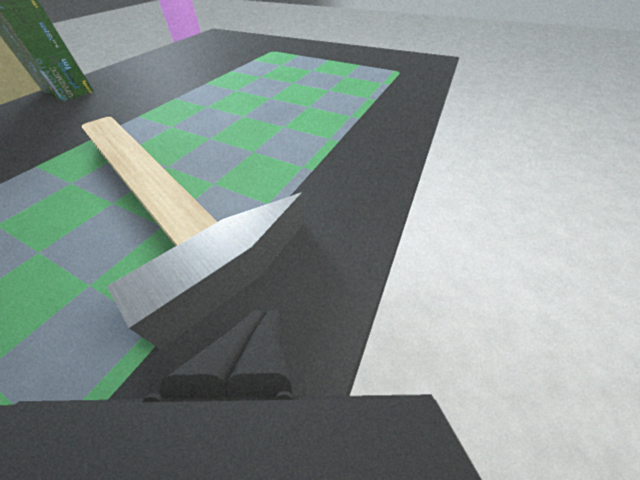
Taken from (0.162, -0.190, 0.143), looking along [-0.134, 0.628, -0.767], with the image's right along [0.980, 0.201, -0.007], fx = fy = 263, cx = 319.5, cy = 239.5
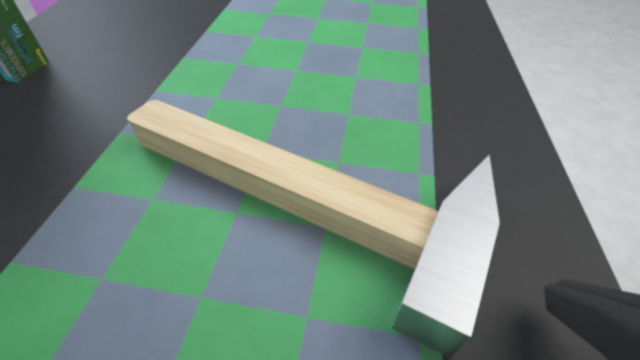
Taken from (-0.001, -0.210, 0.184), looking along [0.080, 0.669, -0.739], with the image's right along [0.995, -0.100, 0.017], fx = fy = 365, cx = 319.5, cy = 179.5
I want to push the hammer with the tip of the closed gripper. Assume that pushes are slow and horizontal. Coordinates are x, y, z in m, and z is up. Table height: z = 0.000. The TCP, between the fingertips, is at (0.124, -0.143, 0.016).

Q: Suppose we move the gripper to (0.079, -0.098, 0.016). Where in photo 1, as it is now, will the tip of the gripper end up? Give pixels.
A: (222, 240)

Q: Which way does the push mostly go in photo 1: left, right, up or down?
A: up

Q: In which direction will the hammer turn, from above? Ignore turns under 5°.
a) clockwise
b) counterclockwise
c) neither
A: b
